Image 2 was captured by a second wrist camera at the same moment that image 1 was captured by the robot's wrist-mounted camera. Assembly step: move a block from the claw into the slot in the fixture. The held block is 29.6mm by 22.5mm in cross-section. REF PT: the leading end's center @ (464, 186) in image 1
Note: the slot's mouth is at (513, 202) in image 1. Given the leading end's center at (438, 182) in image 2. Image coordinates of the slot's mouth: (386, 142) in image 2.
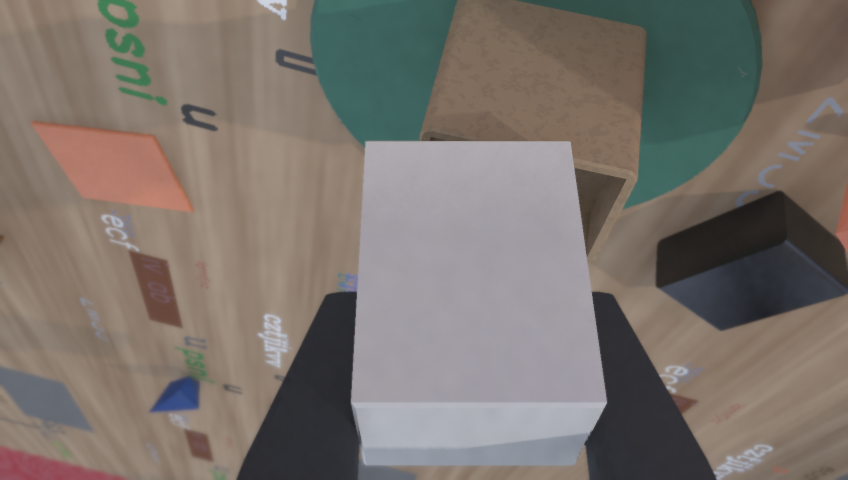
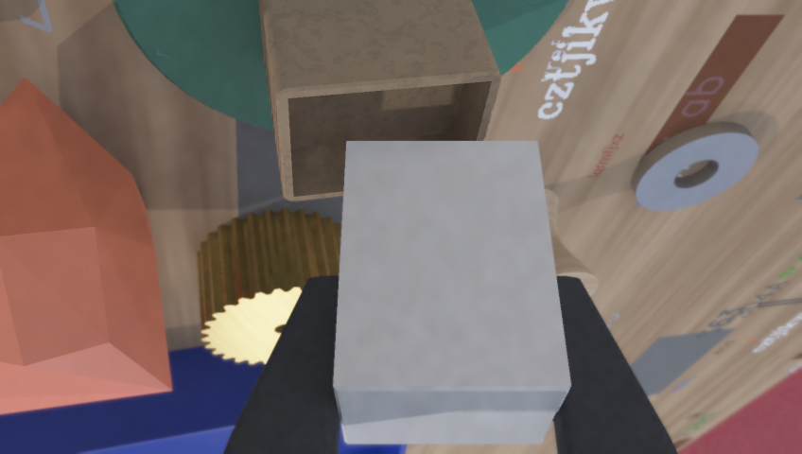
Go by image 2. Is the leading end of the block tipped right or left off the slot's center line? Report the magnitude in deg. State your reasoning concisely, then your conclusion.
Leading end at (438, 182)
30 mm back along its center line: (444, 347)
If it were straight, that would be at (486, 344)
The difference has a component of 40.8 px left
At about 6.9 px/mm, that's 40.8 / 6.9 = 5.9 mm
Its rear end leans asin(5.9 / 30) = 11° that way, so its leading end points right
Answer: right, 11 degrees

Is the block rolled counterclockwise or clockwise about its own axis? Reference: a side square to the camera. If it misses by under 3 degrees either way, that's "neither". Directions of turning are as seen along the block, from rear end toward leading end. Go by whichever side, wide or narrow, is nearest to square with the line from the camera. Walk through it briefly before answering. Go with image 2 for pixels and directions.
Across its leading end, its midline runs from (353, 182) to (524, 182)
Square to the camera, that would run from (354, 186) to (524, 179)
So it's rolled about 4° clockwise
Answer: clockwise

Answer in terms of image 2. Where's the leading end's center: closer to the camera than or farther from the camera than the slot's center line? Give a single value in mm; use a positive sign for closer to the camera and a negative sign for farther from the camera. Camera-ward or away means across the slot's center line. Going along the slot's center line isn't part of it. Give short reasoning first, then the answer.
Image 2: leading end at (438, 182), slot at (386, 142)
Image 1: leading end at (464, 186), slot at (513, 202)
Let g be the gap along the axis, d the offset away from image 2's camera, and s the offset to the right in image 2
s ≈ 6.5 mm
In image 2 it looks 8.7 mm out along the axis: 0.77 g + 0.63 d - 0.02 s = 8.7
In image 1 it looks -1.2 mm out along the axis: 0.79 g - 0.6 d + 0.11 s = -1.2
Solving: g = 4.3 mm, d = 8.8 mm
Answer: -8.8

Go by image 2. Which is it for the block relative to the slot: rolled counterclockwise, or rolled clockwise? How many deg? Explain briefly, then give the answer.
Across its leading end, its midline runs from (353, 182) to (524, 182)
Matched to the slot, that would run from (353, 178) to (522, 187)
So it's rolled about 5° counterclockwise
Answer: counterclockwise, 5 degrees

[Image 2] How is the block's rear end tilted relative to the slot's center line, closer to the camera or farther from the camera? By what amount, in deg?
closer, 2 degrees

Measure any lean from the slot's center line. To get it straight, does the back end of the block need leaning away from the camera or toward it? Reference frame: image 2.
Away from the camera

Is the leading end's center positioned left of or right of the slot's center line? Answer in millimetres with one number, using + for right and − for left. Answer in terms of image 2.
6.5

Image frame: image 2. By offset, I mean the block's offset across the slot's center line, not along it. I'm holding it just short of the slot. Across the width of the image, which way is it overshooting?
To the right.
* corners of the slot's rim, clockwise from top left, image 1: (430, 136), (626, 179), (585, 259), (418, 222)
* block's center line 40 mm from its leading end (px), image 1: (473, 434)
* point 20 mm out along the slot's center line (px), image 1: (495, 305)
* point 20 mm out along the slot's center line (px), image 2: (413, 245)
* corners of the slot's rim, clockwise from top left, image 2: (287, 98), (491, 81), (466, 177), (293, 196)
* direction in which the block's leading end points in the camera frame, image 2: [0.00, -0.83, 0.56]
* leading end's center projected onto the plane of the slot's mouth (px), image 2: (433, 163)
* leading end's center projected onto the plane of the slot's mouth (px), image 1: (469, 166)
